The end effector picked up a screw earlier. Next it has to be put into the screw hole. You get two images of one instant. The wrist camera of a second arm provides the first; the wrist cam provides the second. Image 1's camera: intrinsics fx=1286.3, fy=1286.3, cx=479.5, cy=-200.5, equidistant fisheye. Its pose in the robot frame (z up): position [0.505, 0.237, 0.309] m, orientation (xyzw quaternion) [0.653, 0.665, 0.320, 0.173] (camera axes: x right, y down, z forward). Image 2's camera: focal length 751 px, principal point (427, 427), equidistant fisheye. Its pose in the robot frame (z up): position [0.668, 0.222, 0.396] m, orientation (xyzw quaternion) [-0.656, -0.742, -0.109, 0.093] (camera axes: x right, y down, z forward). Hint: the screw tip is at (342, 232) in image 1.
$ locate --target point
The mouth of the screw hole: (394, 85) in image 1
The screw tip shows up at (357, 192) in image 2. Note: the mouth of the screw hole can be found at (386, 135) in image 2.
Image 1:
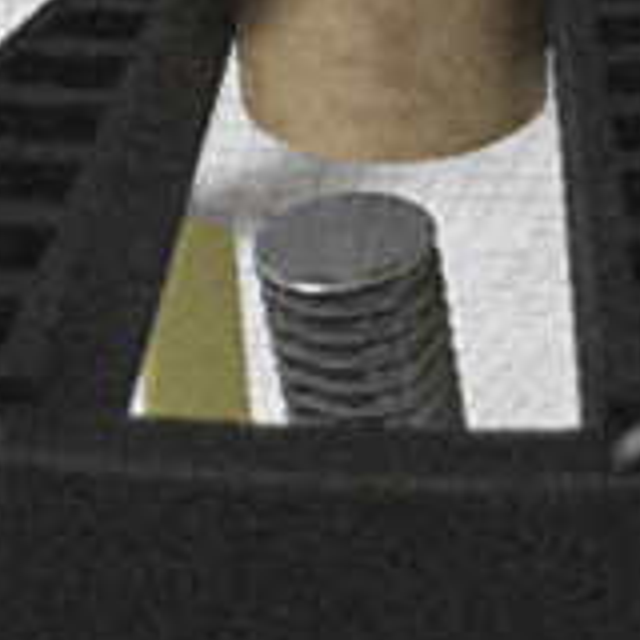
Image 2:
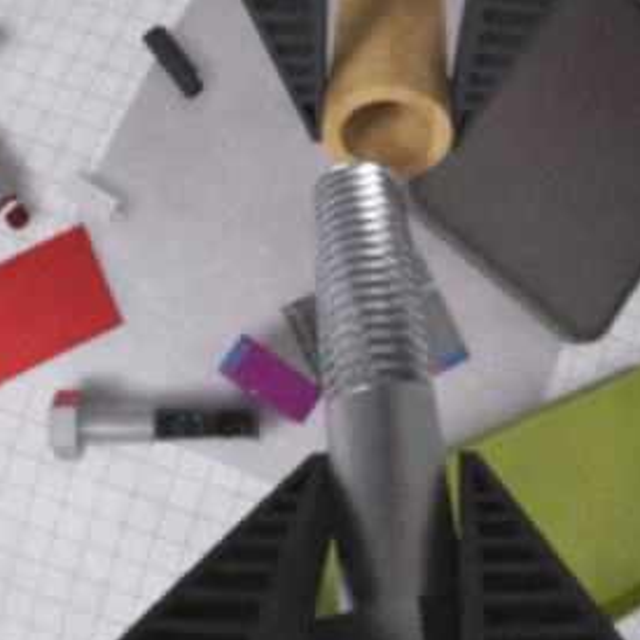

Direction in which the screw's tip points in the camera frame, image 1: [-0.11, -0.98, -0.18]
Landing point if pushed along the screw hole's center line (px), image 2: (360, 136)
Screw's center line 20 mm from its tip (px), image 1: (371, 388)
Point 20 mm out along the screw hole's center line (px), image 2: (385, 199)
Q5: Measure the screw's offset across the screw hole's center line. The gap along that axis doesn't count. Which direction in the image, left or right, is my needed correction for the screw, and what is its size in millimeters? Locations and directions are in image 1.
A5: Right, 5.8 mm
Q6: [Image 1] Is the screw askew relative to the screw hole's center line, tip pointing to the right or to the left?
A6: Left
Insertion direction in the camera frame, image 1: [0.00, -0.97, -0.26]
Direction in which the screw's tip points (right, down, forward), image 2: [-0.13, -0.87, 0.48]
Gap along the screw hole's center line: 17.7 mm
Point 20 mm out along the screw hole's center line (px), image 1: (400, 256)
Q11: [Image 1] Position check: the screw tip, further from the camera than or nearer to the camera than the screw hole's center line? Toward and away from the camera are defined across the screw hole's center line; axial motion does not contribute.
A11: Further
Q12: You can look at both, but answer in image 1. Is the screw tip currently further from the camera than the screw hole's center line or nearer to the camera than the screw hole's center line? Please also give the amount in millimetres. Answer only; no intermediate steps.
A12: Further, 1.4 mm
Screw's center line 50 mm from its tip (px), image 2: (378, 390)
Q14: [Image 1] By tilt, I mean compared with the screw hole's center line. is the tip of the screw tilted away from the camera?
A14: yes
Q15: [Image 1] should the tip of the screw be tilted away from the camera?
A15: no
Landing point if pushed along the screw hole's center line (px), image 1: (333, 80)
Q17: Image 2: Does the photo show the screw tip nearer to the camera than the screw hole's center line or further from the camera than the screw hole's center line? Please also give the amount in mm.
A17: Further, 0.8 mm
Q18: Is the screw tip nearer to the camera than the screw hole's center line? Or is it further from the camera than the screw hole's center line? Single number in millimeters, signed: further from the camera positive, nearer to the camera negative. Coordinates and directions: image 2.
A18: 0.8
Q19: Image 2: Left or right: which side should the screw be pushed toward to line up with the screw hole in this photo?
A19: right
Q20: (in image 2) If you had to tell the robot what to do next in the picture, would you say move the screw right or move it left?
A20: I'd say move it right.
